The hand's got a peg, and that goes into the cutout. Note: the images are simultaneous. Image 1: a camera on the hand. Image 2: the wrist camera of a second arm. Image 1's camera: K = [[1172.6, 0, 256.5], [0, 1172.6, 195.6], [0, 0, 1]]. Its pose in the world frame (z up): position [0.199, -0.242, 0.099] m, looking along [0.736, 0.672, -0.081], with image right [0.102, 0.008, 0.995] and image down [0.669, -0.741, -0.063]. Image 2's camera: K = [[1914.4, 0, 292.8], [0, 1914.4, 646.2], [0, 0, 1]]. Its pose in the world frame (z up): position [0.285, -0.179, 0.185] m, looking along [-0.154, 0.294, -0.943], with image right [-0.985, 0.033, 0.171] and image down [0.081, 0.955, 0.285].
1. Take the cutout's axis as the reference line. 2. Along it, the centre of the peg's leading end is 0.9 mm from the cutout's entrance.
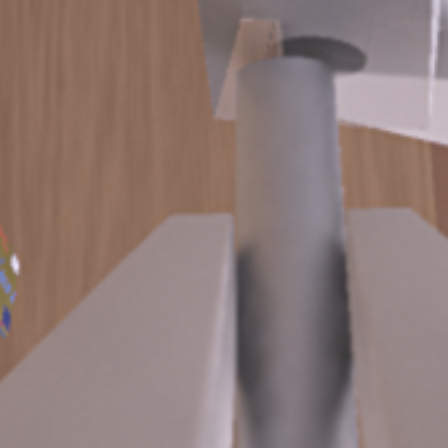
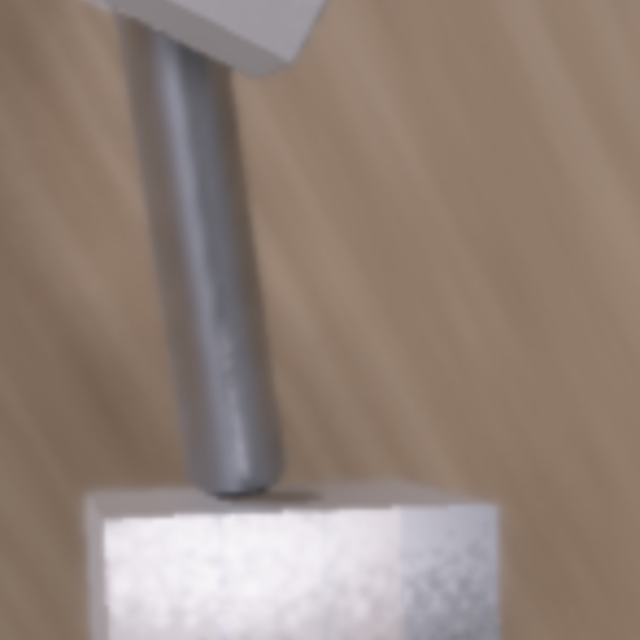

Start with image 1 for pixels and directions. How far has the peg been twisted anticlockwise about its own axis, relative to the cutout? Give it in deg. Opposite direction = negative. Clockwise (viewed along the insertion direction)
-3
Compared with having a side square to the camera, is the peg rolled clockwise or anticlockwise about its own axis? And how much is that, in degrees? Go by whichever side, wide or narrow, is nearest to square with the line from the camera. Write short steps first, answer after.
Across its tip, its midline runs from (236,74) to (333,70)
Square to the camera, that would run from (236,74) to (333,70)
So it's rolled about 0°
Answer: 0°
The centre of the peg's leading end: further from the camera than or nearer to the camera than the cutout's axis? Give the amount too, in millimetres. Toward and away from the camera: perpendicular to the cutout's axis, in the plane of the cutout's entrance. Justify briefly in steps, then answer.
Image 1: tip at (284,72), cutout at (315,58)
Image 2: tip at (237,476), cutout at (270,497)
Let g be the gap along the axis, d the offset away from image 1's camera, and s the offset to the right in image 1
s ≈ -2.6 mm
In image 1 it looks 1.9 mm out along the axis: 0.65 g + 0.76 d + 0.01 s = 1.9
In image 2 it looks 1.0 mm out along the axis: 1.0 g + 0.01 d - 0.06 s = 1.0
Solving: g = 0.8 mm, d = 1.8 mm
Answer: 1.8 mm further
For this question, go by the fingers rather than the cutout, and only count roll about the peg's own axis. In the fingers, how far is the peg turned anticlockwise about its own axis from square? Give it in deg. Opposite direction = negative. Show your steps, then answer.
Across its tip, its midline runs from (236,74) to (333,70)
Square in the fingers, that would run from (236,74) to (333,70)
So it's rolled about 0°
Answer: 0
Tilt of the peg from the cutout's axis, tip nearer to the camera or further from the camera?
Nearer
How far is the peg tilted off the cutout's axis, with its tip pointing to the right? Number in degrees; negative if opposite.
-11
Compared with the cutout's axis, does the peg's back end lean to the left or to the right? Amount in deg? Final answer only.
11° right
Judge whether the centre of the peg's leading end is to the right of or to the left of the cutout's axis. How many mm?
2.6 mm left
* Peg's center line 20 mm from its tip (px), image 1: (290,249)
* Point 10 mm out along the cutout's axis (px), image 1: (301,131)
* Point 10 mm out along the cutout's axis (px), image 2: (263,285)
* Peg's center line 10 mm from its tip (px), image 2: (207,273)
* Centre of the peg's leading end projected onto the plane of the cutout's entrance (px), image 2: (238,494)
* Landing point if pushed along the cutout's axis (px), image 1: (286,66)
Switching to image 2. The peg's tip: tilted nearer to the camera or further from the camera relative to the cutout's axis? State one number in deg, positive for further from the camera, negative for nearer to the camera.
+10
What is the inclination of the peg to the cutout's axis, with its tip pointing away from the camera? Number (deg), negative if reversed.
+10
